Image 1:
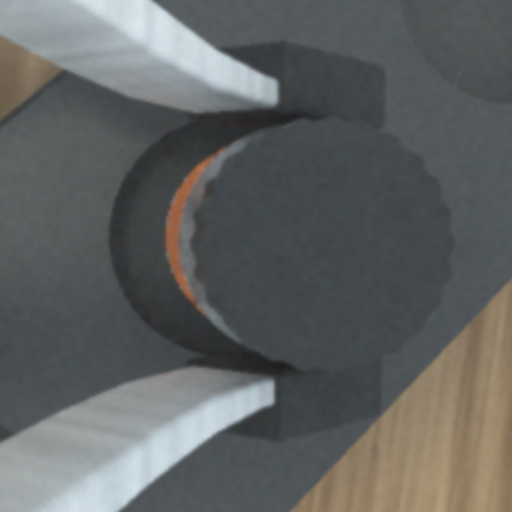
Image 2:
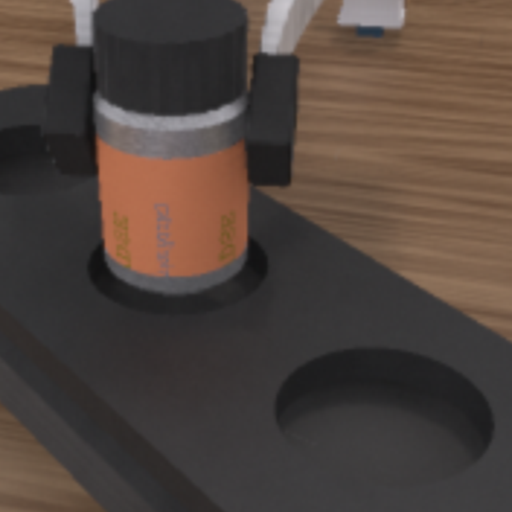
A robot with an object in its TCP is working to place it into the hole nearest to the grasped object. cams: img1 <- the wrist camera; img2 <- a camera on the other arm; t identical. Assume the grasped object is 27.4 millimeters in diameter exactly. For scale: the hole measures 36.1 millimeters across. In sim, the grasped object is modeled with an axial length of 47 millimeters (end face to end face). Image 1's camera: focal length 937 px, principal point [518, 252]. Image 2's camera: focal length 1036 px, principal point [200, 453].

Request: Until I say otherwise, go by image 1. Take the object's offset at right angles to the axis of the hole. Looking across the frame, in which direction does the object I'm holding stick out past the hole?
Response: To the right.

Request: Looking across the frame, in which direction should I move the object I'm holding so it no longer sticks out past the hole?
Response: To the left.
